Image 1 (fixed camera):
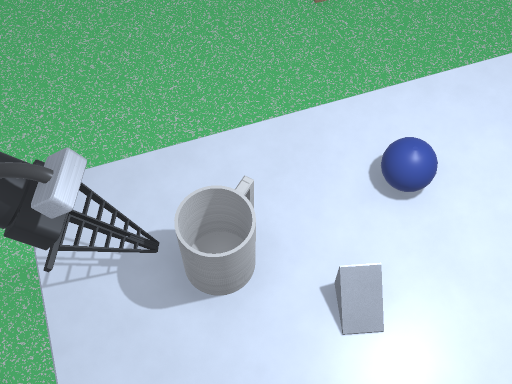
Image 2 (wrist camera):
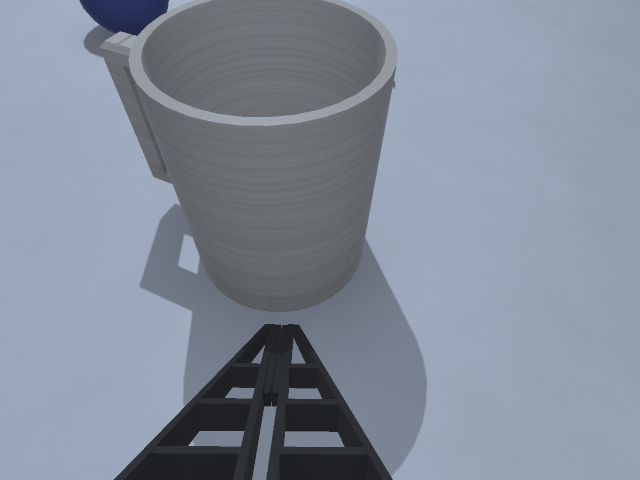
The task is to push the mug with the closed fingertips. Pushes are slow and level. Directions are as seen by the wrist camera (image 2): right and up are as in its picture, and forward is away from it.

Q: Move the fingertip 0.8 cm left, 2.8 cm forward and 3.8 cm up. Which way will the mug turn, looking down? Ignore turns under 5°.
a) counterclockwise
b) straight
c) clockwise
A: b

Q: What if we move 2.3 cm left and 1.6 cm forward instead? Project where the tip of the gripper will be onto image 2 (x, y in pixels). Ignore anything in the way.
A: (223, 321)
